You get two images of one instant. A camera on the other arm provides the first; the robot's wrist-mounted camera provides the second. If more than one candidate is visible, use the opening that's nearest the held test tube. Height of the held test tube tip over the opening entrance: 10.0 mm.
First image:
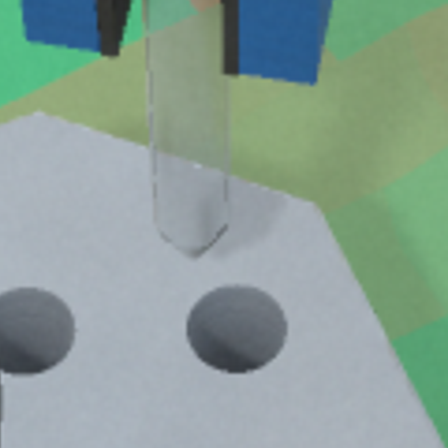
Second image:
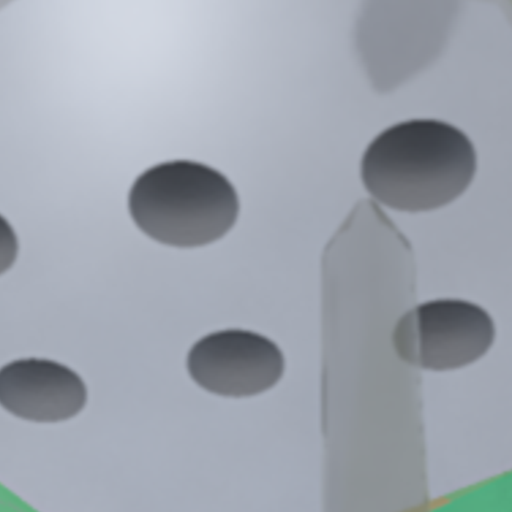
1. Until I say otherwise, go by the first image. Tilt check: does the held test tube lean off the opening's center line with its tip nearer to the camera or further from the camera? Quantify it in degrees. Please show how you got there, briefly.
If it were straight, the held test tube would be seen about 30° from end-on
It's seen about 32° from end-on
Its tail end leans 32 - 30 = 2° further from the camera, so its tip points nearer to the camera
Answer: Nearer, 2°
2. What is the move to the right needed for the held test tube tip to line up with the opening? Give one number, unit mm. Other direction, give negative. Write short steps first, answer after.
Tip at (192, 252), opening at (236, 328)
Gap along the axis ≈ 10.0 mm
Pushed straight in, it lands at (194, 295)
Its miss has a component of 42.1 px to the left
Scale that way ≈ 8.56 px/mm
Offset = 42.1 / 8.56 = 4.9 mm
Answer: 4.9
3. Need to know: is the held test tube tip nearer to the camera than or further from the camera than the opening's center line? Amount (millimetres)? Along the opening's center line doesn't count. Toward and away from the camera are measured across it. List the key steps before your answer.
The first image: tip at (192, 252), opening at (236, 328)
The second image: tip at (365, 206), opening at (418, 167)
Let g be the gap along the axis, d the offset away from the first image's camera, and s the offset to the right in the first image
s ≈ -4.9 mm
In the first image it looks 8.7 mm out along the axis: 0.48 g + 0.88 d + 0.02 s = 8.7
In the second image it looks 3.1 mm out along the axis: 0.63 g - 0.77 d - 0.05 s = 3.1
Solving: g = 10.1 mm, d = 4.5 mm
Answer: Further, 4.5 mm
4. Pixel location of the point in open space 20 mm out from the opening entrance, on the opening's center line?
(236, 240)
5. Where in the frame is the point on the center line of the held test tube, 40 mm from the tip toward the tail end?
(186, 42)
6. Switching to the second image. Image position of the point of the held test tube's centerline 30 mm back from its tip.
(373, 441)
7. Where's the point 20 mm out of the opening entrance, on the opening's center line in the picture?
(427, 306)
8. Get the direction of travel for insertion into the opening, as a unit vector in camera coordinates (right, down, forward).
[0.03, -0.83, 0.56]
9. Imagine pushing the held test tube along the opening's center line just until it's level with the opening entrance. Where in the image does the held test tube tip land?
(363, 139)
